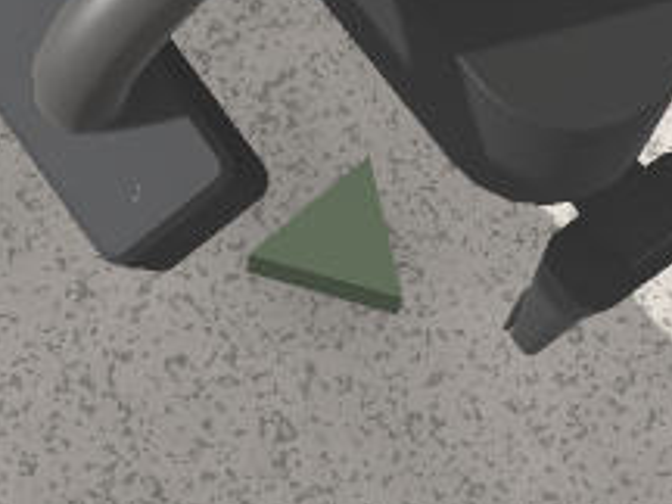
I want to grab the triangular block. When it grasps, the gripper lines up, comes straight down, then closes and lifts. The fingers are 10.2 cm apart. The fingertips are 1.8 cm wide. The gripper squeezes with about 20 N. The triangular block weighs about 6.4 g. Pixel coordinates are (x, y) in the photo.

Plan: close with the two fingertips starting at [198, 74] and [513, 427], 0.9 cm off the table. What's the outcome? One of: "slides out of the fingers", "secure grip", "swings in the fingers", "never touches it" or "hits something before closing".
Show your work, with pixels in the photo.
Way in: clear.
The fingers overlap it by 0.6 cm from their tips.
Width at the pads: 2.8 cm
Once gripped, the pads press on it head-on.
Weight: about 6.4 g
Center of mass: [338, 244], 0.3 cm horizontally from the middle of where it's gripped
The pads can hold that.
Answer: secure grip
